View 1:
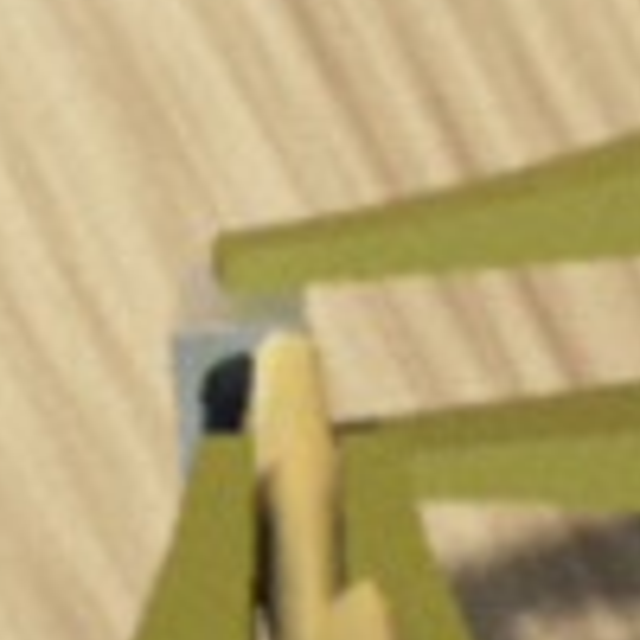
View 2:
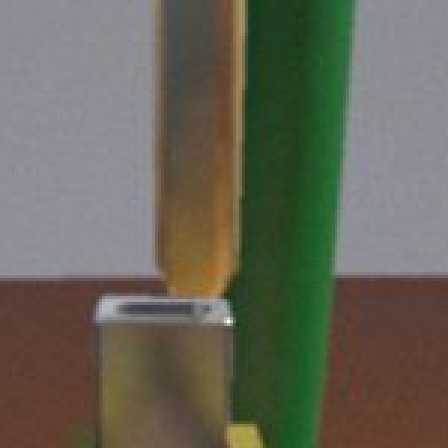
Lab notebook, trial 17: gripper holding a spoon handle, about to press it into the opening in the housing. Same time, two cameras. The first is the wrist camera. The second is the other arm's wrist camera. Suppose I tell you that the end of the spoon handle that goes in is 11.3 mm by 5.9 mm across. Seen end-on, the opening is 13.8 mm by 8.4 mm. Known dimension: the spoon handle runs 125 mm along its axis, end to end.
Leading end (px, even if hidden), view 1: [282, 381]
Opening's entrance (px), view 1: [246, 423]
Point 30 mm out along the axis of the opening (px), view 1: [241, 514]
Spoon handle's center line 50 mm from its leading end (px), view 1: [298, 543]
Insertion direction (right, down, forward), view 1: [-0.05, -0.23, 0.97]
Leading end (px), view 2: [195, 294]
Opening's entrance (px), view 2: [163, 308]
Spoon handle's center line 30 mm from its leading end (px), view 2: [198, 63]
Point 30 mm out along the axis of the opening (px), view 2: [163, 85]
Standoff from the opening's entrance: 3 mm
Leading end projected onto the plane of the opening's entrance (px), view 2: [195, 314]
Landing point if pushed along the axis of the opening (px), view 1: [282, 374]
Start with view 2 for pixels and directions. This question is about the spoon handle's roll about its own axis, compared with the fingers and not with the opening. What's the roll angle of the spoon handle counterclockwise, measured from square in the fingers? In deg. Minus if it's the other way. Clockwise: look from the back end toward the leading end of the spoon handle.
-9
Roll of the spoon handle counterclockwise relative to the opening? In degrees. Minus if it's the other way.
-13
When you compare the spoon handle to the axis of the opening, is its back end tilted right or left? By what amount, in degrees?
0 degrees
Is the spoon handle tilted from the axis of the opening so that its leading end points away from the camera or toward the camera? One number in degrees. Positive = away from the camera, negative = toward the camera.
1
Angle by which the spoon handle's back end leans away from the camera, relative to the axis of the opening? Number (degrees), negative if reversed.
-1
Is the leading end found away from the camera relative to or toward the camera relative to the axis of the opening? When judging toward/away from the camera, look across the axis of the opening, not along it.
Toward
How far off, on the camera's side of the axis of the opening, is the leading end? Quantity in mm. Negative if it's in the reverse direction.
4
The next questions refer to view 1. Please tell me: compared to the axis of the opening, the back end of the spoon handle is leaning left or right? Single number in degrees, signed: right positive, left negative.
1
